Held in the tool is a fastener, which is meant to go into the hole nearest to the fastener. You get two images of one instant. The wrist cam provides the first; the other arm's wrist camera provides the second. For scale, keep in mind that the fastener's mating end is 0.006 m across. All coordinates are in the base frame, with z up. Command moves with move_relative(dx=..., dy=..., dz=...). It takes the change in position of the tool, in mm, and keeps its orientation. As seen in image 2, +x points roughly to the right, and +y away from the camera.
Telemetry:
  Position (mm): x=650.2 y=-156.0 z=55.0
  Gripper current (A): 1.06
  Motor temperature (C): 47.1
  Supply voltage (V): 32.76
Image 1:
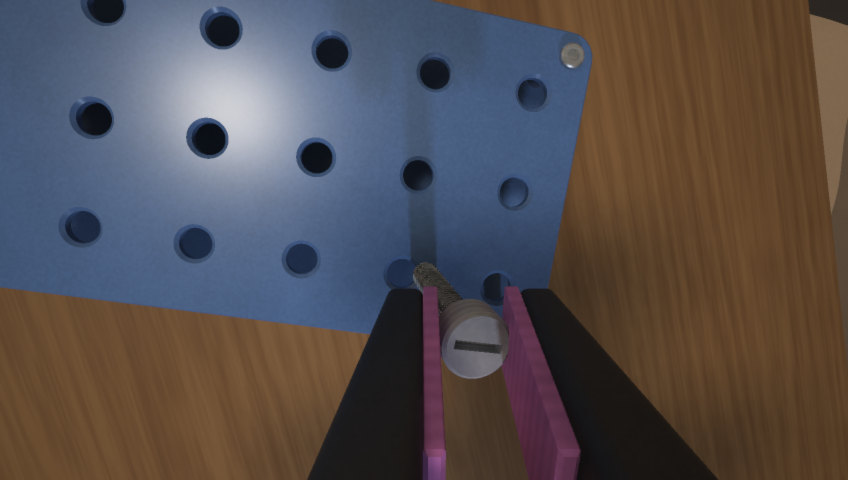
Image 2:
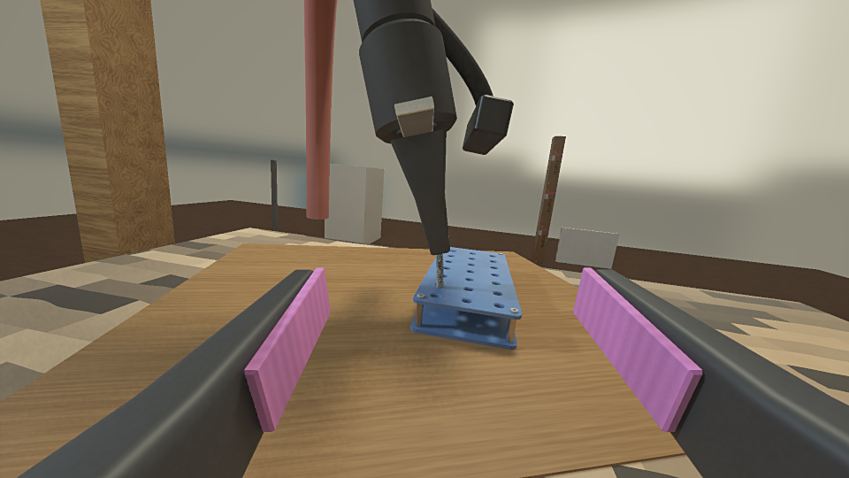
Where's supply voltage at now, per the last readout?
32.76 V

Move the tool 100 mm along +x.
move_relative(dx=100.0, dy=0.0, dz=0.0)
